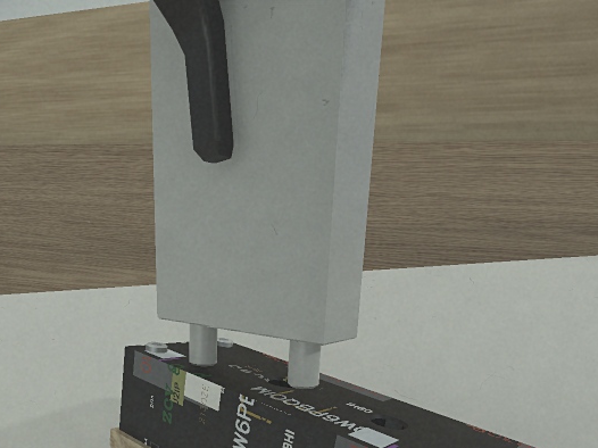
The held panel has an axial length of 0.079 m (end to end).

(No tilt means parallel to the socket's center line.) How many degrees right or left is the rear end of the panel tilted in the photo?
7° left.
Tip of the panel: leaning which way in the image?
Right
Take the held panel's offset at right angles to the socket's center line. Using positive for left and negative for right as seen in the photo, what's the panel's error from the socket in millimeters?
+19.0 mm
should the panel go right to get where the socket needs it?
yes
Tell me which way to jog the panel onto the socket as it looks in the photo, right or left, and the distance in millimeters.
Right, 19.0 millimeters
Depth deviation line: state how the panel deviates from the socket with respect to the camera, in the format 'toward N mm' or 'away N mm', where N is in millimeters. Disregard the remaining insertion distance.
away 1.6 mm
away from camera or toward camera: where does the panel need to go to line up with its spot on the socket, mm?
toward camera, 1.6 mm
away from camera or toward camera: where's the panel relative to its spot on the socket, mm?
away from camera, 1.6 mm
